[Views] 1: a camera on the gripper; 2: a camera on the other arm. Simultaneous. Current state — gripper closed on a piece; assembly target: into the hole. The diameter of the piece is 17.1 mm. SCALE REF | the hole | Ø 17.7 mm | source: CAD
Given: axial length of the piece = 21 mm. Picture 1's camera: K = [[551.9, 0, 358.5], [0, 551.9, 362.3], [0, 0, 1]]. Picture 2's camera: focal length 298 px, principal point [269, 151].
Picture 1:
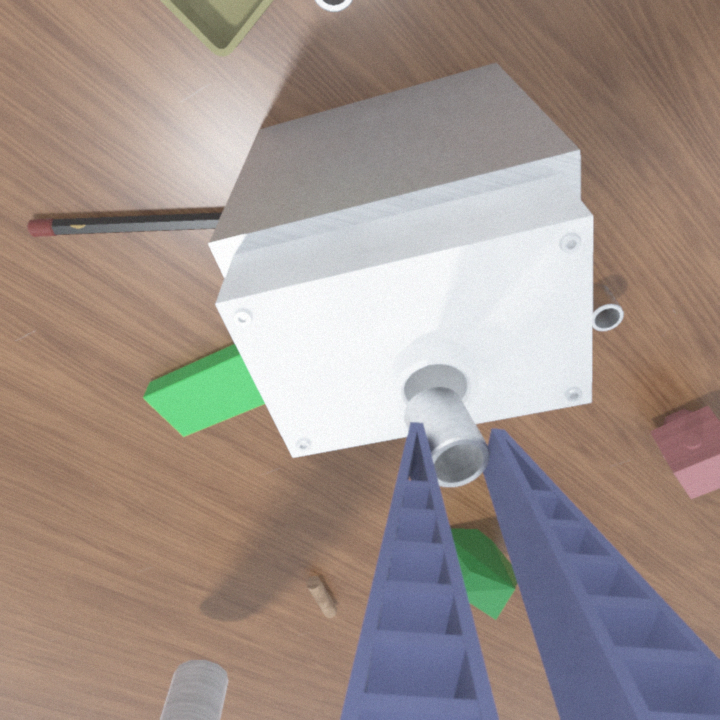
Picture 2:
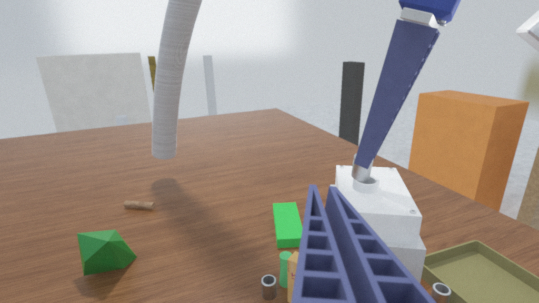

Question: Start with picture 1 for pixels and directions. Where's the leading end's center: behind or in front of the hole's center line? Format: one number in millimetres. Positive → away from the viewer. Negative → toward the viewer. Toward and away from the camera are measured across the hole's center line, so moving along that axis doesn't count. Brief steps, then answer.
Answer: Picture 1: leading end at [433, 411], hole at [436, 390]
Picture 2: leading end at [360, 175], hole at [366, 179]
Let g be the gap along the axis, d the offset away from picture 1's camera, and s the offset to the right in picture 1
s ≈ -1.7 mm
In picture 1 it looks 5.7 mm out along the axis: 0.68 g + 0.73 d + 0.01 s = 5.7
In picture 2 it looks 2.9 mm out along the axis: 0.91 g - 0.05 d - 0.42 s = 2.9
Solving: g = 2.7 mm, d = 5.3 mm
So: 5.3
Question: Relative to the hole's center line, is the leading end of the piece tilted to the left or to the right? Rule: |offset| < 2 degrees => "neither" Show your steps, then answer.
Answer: Leading end at [433, 411]
20 mm back along its center line: [457, 461]
If it were straight, that would be at [442, 467]
The difference has a component of 15.9 px to the right
At about 4.02 px/mm, that's 15.9 / 4.02 = 4.0 mm
Its tail end leans asin(4.0 / 20) = 12° that way, so its leading end points to the left
So: left
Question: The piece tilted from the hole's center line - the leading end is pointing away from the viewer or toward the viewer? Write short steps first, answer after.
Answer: Leading end at [433, 411]
20 mm back along its center line: [457, 461]
If it were straight, that would be at [442, 467]
The difference has a component of 2.8 px toward the viewer
At about 2.6 px/mm, that's 2.8 / 2.6 = 1.1 mm
Its tail end leans asin(1.1 / 20) = 3° that way, so its leading end points away from the viewer
So: away
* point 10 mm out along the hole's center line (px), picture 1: [440, 416]
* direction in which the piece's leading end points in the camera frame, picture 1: [-0.19, -0.54, 0.82]
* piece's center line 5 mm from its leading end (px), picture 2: [361, 171]
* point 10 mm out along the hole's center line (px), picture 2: [367, 169]
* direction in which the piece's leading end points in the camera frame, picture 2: [0.02, 0.85, 0.53]
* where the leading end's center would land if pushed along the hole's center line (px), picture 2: [360, 178]
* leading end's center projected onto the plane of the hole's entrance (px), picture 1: [432, 405]
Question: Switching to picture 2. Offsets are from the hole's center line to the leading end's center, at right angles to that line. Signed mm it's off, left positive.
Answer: 5.5 mm
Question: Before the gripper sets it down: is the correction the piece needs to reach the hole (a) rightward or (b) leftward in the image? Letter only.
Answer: a
